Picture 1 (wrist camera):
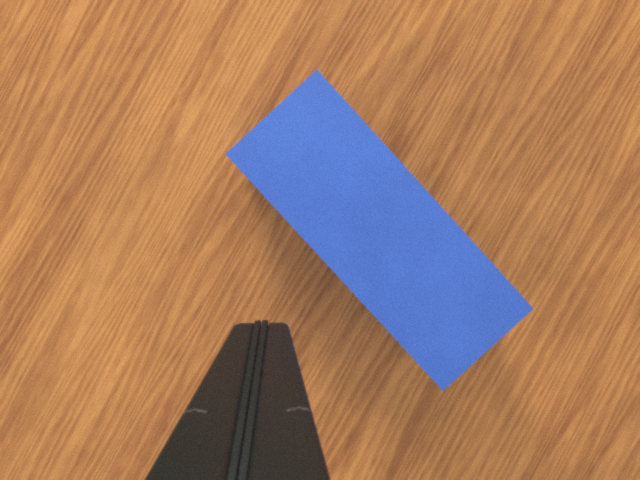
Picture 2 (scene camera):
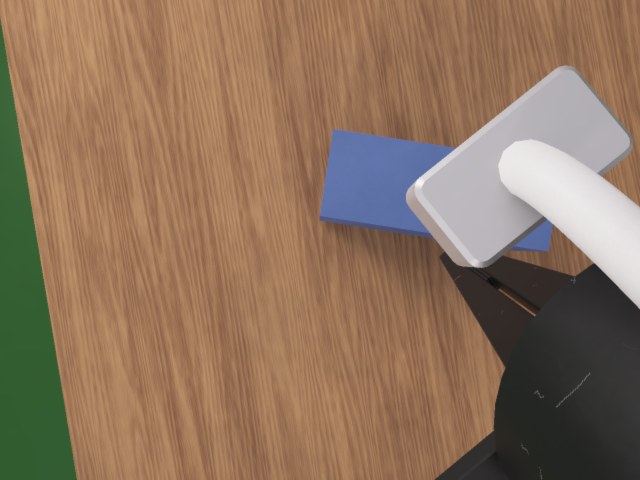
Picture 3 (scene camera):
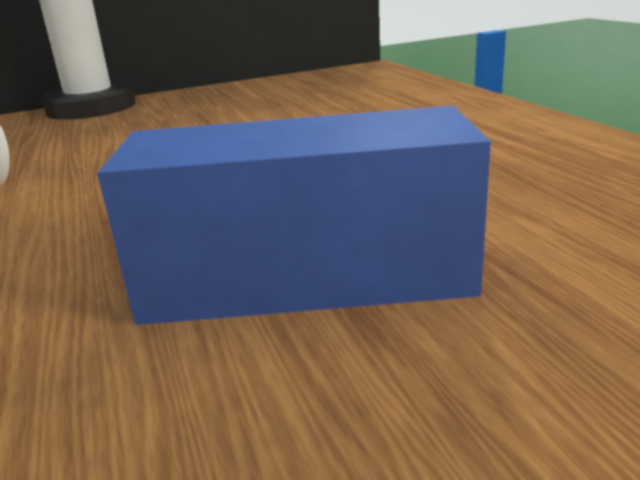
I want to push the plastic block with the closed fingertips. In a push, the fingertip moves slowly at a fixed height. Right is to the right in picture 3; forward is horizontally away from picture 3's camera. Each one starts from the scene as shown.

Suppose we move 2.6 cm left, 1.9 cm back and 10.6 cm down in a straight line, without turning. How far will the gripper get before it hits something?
All the way

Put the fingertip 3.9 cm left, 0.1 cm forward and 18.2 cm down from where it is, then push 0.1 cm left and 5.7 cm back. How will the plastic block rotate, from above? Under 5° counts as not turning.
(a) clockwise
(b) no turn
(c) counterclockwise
c

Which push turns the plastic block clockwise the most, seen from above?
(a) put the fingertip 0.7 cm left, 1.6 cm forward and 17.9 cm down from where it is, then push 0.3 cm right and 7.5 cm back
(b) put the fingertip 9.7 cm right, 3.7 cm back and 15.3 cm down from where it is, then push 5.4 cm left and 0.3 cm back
(a)

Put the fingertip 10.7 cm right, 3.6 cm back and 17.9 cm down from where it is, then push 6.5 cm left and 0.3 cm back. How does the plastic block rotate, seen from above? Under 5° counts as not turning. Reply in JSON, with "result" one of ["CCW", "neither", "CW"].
{"result": "neither"}

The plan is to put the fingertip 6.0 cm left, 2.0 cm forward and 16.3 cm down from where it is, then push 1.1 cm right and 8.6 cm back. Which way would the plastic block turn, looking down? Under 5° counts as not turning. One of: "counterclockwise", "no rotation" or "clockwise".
counterclockwise

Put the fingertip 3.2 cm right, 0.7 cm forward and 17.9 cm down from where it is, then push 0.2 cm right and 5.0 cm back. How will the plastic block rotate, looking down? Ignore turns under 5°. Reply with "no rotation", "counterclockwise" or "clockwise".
clockwise

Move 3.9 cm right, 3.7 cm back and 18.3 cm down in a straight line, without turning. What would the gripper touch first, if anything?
The plastic block

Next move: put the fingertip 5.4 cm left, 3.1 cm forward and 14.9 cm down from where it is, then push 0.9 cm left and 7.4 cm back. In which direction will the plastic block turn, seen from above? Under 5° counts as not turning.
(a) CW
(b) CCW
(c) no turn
b

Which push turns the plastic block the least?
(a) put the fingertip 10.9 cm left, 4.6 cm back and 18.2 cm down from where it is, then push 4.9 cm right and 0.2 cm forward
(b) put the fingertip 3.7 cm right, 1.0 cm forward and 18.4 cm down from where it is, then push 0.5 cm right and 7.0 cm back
(a)

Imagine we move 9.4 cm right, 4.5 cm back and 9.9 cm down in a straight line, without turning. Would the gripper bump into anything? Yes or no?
No
